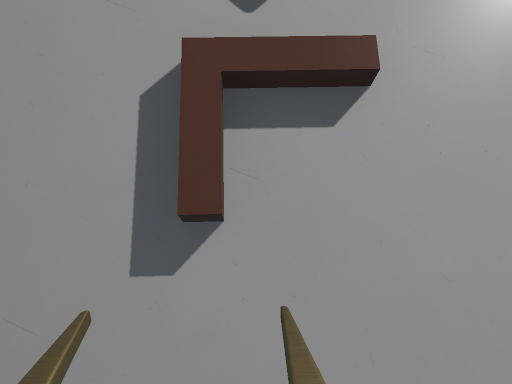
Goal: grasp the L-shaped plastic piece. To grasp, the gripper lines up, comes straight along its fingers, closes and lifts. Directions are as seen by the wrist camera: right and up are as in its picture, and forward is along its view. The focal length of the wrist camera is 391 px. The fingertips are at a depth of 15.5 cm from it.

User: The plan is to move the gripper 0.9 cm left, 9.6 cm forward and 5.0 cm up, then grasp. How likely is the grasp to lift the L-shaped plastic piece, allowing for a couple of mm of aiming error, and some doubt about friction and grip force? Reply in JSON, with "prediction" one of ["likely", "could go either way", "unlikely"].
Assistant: {"prediction": "could go either way"}
